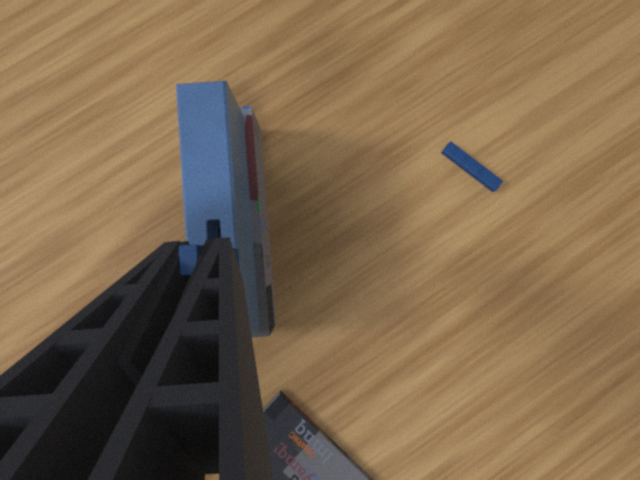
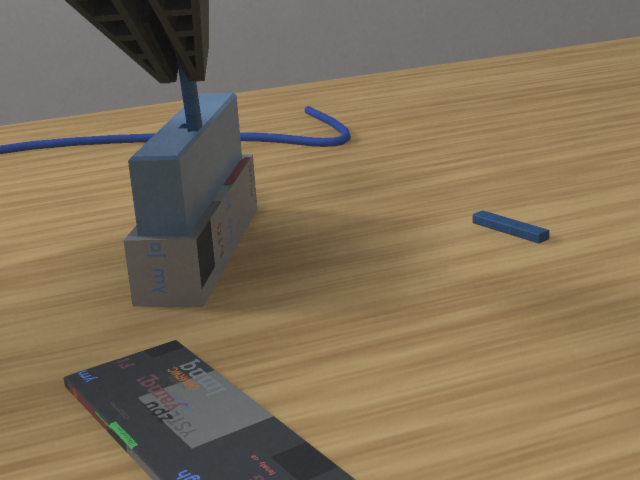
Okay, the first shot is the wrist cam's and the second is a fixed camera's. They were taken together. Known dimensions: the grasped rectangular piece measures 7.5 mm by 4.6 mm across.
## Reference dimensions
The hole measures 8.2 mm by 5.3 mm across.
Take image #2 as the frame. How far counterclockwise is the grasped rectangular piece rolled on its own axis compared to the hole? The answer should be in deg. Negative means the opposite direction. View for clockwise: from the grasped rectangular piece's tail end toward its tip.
-1
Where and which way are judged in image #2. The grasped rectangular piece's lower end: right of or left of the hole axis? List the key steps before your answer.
Tip at [195, 129], hole at [186, 125]
Gap along the axis ≈ 1.5 mm
Pushed straight in, it lands at [195, 132]
Its miss has a component of 8.4 px right
Scale that way ≈ 2.47 px/mm
Offset = 8.4 / 2.47 = 3.4 mm
So: Right
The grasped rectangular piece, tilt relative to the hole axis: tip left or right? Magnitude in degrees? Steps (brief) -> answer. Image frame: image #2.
Tip at [195, 129]
10 mm back along its center line: [191, 104]
If it were straight, that would be at [192, 104]
The difference has a component of 1.0 px left
At about 2.53 px/mm, that's 1.0 / 2.53 = 0.4 mm
Its tail end leans asin(0.4 / 10) = 2° that way, so its tip points right
So: Right, 2 degrees
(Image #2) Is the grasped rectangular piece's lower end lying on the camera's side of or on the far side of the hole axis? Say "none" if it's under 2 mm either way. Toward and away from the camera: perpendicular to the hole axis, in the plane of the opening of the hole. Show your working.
Image #2: tip at [195, 129], hole at [186, 125]
Image #1: tip at [232, 258], hole at [213, 230]
Let g be the gap along the axis, d the offset away from image #2's camera, and s the offset to the right in image #2
s ≈ 3.4 mm
In image #2 it looks -1.7 mm out along the axis: 0.97 g + 0.25 d = -1.7
In image #1 it looks 8.3 mm across the axis (down is positive): -0.8 d - 0.6 s = 8.3
Solving: g = 1.6 mm, d = -12.9 mm
So: Camera's side
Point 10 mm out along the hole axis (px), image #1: [204, 227]
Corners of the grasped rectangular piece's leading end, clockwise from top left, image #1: [226, 249], [238, 248], [239, 268], [227, 269]
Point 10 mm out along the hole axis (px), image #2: [183, 102]
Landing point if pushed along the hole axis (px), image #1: [233, 258]
